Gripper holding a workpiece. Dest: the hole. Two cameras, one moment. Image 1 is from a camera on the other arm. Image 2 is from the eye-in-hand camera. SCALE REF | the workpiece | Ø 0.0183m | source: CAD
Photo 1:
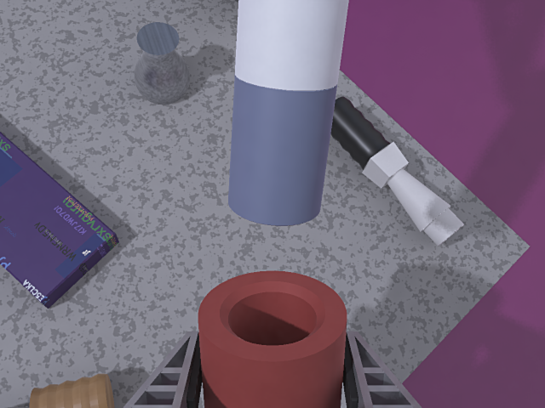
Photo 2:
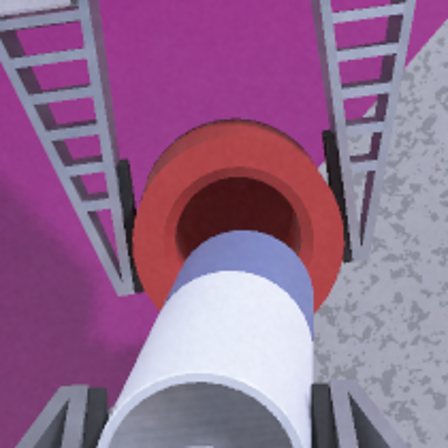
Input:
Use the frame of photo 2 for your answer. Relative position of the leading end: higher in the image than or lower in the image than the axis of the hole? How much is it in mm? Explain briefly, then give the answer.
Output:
Leading end at [243, 298], hole at [238, 241]
Gap along the axis ≈ 23.1 mm
Pushed straight in, it lands at [239, 263]
Its miss has a component of 21.7 px down in the image
Scale that way ≈ 6.71 px/mm
Offset = 21.7 / 6.71 = 3.2 mm
So: 3.2 mm lower

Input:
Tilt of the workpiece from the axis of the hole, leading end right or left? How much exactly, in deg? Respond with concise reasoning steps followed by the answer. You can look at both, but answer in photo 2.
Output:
Leading end at [243, 298]
50 mm back along its center line: [214, 421]
If it were straight, that would be at [258, 419]
The difference has a component of 44.0 px left
At about 10.57 px/mm, that's 44.0 / 10.57 = 4.2 mm
Its tail end leans asin(4.2 / 50) = 5° that way, so its leading end points right
So: 5° right

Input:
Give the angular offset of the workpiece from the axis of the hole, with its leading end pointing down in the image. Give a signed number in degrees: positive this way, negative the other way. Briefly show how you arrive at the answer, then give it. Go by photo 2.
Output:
Leading end at [243, 298]
50 mm back along its center line: [214, 421]
If it were straight, that would be at [258, 419]
The difference has a component of 1.9 px down in the image
At about 10.4 px/mm, that's 1.9 / 10.4 = 0.2 mm
Its tail end leans asin(0.2 / 50) = 0° that way
So: 0
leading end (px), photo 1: [274, 205]
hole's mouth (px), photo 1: [272, 310]
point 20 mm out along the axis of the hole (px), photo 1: [272, 226]
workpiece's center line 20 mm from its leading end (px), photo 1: [283, 107]
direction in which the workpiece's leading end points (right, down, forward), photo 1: [-0.08, 0.90, 0.44]
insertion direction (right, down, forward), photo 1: [0.00, 0.90, 0.43]
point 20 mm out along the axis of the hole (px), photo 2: [242, 269]
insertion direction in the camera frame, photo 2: [-0.04, -0.06, 1.00]
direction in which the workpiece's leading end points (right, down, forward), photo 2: [0.05, -0.06, 1.00]
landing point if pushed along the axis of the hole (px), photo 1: [274, 301]

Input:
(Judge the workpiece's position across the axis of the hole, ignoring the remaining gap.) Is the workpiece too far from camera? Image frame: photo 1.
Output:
Yes

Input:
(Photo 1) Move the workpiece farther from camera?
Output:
No
